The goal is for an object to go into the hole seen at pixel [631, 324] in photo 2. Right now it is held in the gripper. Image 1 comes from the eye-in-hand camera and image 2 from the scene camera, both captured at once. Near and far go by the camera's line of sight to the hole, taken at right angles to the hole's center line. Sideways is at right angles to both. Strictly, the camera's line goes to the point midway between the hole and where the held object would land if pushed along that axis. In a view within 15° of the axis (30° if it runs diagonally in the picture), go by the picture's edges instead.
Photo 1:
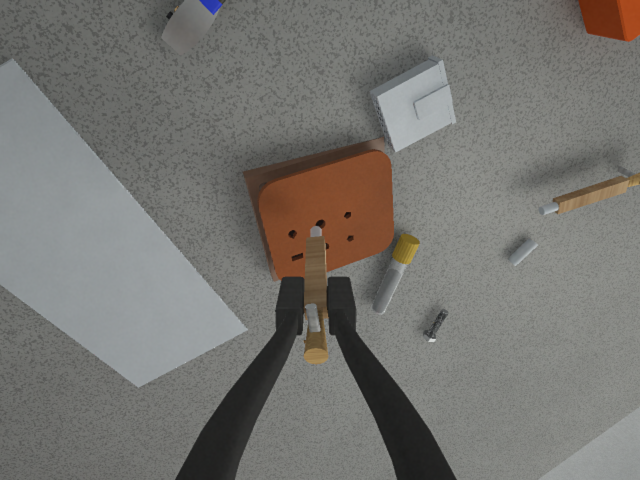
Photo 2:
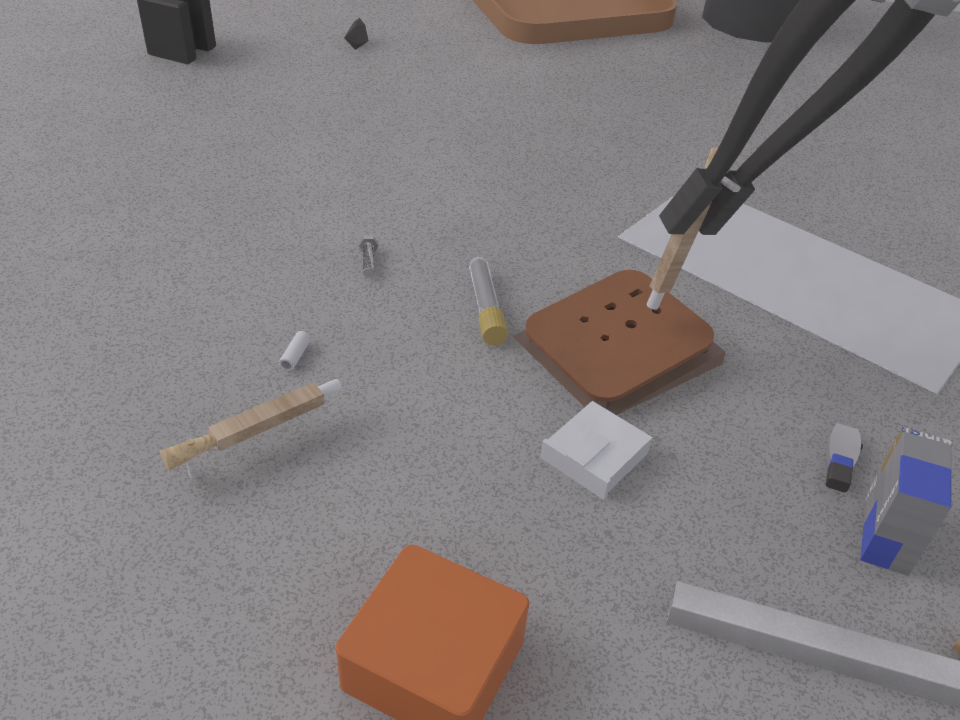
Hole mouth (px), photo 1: (320, 224)
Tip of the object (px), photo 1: (316, 230)
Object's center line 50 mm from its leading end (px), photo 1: (316, 315)
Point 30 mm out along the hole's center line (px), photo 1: (348, 260)
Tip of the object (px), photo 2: (652, 306)
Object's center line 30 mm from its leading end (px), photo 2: (681, 241)
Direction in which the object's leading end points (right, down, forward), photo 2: [-0.27, 0.79, 0.55]
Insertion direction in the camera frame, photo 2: [0.04, 0.69, 0.72]
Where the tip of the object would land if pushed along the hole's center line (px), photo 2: (649, 325)
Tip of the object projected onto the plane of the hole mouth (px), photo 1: (307, 219)
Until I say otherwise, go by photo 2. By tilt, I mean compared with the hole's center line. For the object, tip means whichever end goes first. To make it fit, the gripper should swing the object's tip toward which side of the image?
Right
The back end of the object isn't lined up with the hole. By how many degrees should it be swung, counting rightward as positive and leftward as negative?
-15.3°
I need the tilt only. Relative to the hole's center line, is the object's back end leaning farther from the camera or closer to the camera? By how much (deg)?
Farther, 14.9 degrees
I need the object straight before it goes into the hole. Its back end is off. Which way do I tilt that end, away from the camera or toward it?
Toward the camera.
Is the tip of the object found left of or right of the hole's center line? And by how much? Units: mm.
Right, 8 mm
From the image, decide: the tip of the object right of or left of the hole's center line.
Right
